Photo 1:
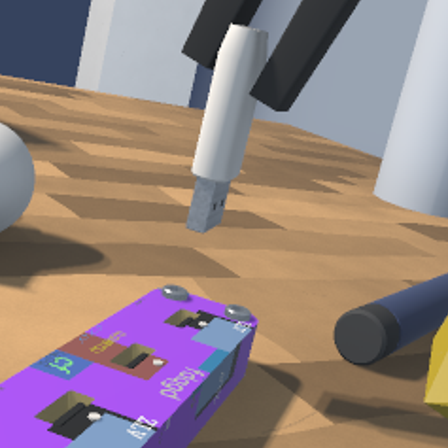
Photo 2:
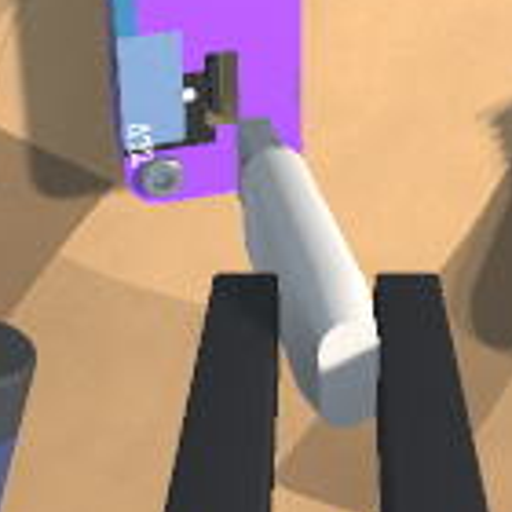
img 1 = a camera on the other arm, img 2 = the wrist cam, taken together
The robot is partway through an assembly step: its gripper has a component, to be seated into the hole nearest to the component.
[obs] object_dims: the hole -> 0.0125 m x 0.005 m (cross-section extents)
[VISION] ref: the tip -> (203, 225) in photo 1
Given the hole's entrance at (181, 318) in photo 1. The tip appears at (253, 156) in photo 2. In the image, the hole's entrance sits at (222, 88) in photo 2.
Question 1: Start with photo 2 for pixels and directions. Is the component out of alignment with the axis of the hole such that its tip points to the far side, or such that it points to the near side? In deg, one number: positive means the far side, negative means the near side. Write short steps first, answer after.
If it were straight, the component would be seen about 34° from end-on
It's seen about 32° from end-on
Its rear end leans 34 - 32 = 2° to the near side, so its tip points to the far side
Final answer: 2
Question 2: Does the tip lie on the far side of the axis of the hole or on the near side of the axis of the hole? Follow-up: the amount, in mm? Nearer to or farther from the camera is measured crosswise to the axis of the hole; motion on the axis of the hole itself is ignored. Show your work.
Photo 2: tip at (253, 156), hole at (222, 88)
Photo 1: tip at (203, 225), hole at (181, 318)
Let g be the gap along the axis, d the offset away from photo 2's camera, and s the offset to the right in photo 2
s ≈ 0.1 mm
In photo 2 it looks 9.8 mm out along the axis: 0.51 g + 0.86 d = 9.8
In photo 1 it looks 21.0 mm out along the axis: 0.94 g + 0.34 d - 0.02 s = 21.0
Solving: g = 23.2 mm, d = -2.4 mm
Final answer: near side, 2.4 mm
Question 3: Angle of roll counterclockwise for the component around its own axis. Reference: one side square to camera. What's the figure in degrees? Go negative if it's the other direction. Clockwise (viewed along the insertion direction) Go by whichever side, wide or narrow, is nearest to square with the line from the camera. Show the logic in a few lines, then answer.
Across its tip, its midline runs from (236, 158) to (269, 153)
Square to the camera, that would run from (237, 163) to (268, 149)
So it's rolled about 19° clockwise
Final answer: -19
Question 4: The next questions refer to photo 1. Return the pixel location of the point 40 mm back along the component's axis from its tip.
(245, 49)
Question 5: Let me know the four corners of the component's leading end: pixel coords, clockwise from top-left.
(184, 228), (202, 218), (220, 223), (203, 234)
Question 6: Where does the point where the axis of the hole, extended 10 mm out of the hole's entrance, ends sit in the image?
(191, 278)
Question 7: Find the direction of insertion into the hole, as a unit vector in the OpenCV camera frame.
[-0.23, 0.95, 0.21]
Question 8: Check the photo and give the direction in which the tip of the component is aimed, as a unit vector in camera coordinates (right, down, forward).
[-0.24, 0.94, 0.25]
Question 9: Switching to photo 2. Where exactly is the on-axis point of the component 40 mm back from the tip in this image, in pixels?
(336, 346)
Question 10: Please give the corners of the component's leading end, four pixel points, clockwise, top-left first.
(234, 118), (268, 113), (270, 193), (238, 198)
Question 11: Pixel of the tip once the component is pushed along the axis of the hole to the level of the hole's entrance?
(217, 75)
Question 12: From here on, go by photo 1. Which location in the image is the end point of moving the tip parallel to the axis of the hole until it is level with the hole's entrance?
(181, 322)
